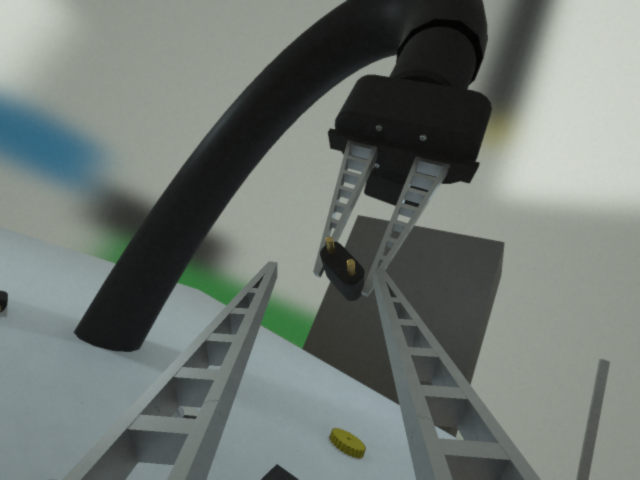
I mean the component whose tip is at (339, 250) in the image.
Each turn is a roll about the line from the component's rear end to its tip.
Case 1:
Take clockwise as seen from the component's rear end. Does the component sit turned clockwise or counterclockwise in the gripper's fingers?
counterclockwise
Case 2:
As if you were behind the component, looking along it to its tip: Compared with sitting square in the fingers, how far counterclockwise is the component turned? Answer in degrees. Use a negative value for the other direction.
26.7
